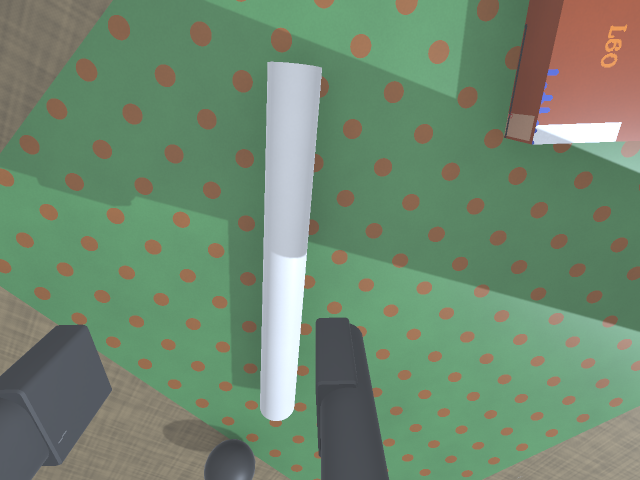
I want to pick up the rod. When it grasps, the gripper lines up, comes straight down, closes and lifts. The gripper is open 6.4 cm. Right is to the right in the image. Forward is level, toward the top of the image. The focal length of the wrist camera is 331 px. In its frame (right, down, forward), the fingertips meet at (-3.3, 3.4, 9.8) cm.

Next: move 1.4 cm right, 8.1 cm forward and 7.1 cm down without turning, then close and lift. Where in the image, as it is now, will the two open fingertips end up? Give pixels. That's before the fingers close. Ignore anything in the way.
(189, 67) and (353, 62)

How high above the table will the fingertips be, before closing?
0.8 cm

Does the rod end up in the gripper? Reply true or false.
true

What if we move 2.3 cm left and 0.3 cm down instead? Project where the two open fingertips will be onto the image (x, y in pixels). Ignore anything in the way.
(33, 351) and (242, 345)

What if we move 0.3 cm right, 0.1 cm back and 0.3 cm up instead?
(107, 369) and (327, 363)

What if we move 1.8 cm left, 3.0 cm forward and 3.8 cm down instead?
(91, 218) and (267, 213)

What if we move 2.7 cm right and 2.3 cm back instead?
(203, 411) and (400, 406)

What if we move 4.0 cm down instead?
(159, 287) and (317, 282)
